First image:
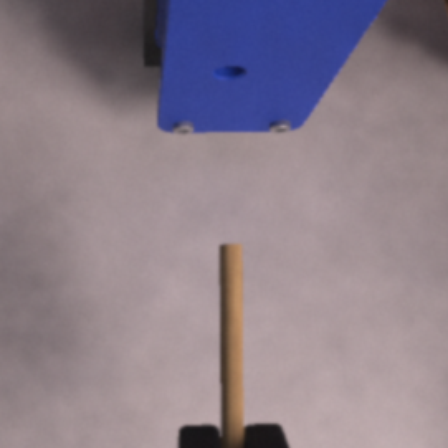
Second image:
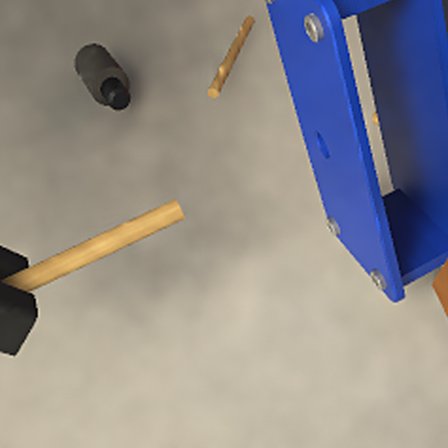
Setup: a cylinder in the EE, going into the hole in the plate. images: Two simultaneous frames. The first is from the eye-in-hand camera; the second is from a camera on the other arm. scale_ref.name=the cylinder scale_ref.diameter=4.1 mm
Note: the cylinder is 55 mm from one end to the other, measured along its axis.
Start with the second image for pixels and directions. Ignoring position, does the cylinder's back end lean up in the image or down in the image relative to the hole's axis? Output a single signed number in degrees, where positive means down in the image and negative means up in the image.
0

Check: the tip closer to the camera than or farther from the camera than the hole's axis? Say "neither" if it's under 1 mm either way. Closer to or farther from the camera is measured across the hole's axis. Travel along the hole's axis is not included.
neither

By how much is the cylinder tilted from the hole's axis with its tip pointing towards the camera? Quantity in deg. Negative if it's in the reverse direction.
0
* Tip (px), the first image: [230, 245]
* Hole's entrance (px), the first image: [229, 73]
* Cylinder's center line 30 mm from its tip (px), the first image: [232, 414]
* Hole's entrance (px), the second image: [321, 145]
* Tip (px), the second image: [180, 208]
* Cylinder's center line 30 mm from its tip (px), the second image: [38, 275]
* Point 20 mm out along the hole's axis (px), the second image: [229, 188]
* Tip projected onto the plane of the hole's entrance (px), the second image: [321, 142]
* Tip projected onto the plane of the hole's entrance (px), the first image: [229, 72]

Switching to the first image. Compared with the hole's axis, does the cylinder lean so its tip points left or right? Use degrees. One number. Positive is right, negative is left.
0

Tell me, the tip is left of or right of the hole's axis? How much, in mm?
Left, 0.1 mm

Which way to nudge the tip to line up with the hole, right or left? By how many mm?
Right, 0.1 mm
